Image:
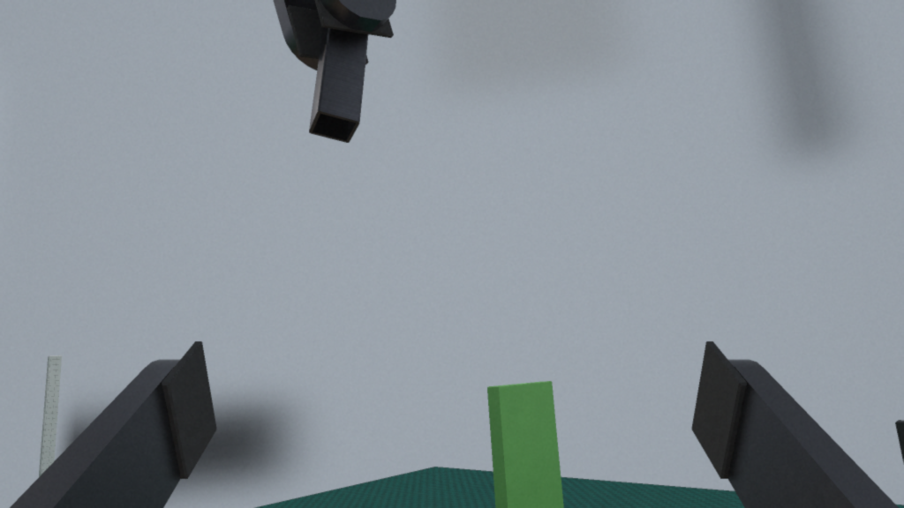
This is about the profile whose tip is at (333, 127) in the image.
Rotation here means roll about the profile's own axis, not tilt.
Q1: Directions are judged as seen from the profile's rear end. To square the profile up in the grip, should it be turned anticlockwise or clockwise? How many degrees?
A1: anticlockwise, 12°
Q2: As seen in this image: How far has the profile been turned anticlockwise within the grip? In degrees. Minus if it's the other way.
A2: 12
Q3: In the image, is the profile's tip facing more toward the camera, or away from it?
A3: toward
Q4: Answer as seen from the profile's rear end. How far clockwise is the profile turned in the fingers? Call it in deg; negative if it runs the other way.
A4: 12
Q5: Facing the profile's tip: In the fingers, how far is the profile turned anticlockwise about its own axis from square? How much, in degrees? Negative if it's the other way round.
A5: 12
